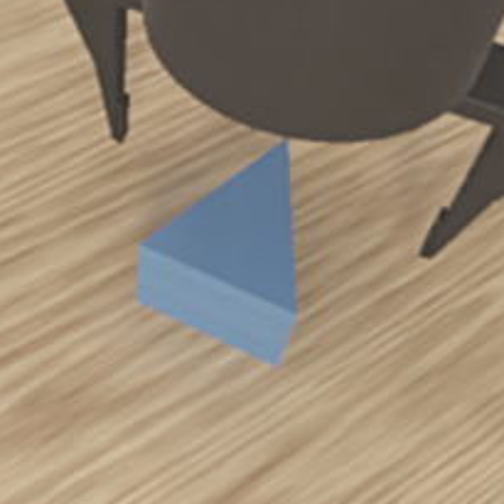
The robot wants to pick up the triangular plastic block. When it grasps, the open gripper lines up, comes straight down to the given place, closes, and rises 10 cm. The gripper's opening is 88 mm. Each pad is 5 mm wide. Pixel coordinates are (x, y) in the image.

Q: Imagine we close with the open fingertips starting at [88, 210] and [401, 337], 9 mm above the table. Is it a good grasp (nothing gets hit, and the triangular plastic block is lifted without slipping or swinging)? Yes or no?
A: Yes
